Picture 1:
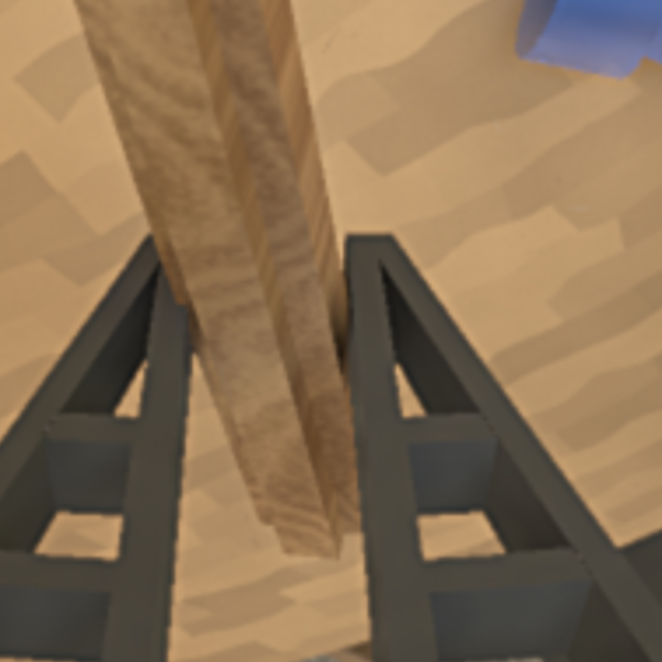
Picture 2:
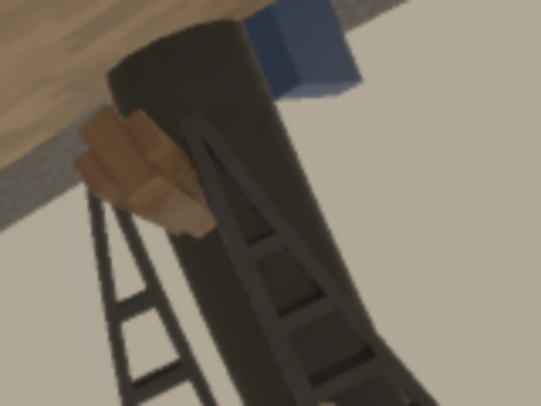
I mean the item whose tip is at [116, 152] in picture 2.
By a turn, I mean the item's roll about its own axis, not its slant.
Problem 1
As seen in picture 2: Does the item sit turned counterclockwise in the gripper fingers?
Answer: Yes
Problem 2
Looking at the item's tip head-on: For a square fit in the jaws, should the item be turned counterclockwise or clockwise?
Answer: Clockwise
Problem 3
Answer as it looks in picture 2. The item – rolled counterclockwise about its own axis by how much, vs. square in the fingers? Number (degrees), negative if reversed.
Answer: +13
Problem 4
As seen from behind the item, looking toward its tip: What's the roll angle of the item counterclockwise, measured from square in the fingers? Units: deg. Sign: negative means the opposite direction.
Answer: -13
